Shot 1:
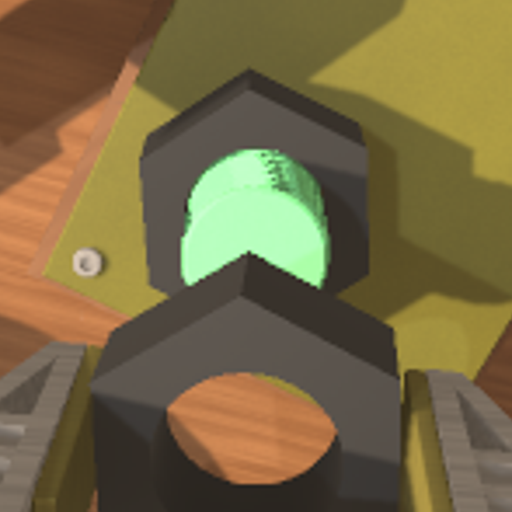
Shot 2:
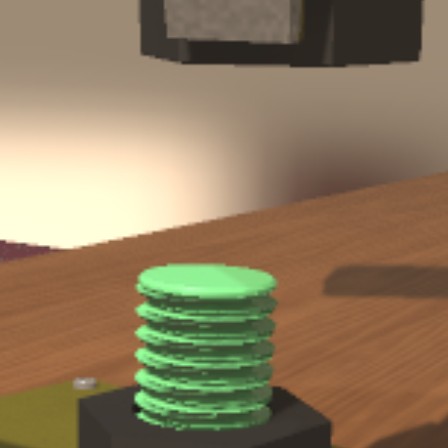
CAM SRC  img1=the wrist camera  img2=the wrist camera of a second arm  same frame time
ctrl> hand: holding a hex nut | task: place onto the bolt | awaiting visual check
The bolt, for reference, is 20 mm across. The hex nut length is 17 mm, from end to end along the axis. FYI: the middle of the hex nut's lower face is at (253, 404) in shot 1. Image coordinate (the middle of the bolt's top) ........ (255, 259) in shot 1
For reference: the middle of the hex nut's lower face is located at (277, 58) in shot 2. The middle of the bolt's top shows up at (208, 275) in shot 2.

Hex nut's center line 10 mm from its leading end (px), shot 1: (249, 438)
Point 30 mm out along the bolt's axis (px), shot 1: (255, 338)
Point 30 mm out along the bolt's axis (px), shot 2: (216, 49)
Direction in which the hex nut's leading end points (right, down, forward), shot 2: [-0.01, 0.94, 0.33]
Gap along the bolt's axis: 29 mm
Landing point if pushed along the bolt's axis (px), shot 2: (266, 280)
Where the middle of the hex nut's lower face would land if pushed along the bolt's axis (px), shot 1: (253, 319)
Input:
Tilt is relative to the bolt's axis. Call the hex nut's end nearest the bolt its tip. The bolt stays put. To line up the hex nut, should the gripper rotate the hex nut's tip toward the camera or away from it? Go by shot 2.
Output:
Rotate the tip 2° toward the camera.
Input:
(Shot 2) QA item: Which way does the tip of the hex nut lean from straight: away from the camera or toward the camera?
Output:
The tip leans 2° away from the camera.
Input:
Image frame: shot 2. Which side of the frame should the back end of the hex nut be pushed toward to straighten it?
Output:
Right
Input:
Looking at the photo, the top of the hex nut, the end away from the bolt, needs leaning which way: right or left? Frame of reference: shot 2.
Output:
right
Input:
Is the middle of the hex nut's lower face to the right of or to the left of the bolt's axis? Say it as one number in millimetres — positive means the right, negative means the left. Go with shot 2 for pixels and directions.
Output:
8
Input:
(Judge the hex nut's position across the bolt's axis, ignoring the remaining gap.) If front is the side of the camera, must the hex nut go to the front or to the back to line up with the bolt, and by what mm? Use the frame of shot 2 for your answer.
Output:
To the back, 2 mm.
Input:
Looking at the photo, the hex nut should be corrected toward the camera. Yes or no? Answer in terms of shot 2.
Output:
No
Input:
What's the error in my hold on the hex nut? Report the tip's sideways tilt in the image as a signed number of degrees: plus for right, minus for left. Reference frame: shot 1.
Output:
3°
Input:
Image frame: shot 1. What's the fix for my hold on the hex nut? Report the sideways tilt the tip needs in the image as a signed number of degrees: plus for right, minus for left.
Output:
-3°
